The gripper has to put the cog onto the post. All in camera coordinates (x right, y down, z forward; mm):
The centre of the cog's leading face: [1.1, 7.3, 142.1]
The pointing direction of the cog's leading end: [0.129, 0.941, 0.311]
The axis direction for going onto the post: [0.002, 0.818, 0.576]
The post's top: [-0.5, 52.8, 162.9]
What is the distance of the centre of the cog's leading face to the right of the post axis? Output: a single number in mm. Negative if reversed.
1.6

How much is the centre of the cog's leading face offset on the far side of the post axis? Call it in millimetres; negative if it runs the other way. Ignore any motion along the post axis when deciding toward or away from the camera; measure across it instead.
9.1

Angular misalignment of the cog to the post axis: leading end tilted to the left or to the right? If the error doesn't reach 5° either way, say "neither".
Right

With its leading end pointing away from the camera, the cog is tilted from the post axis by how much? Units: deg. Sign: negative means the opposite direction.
-17
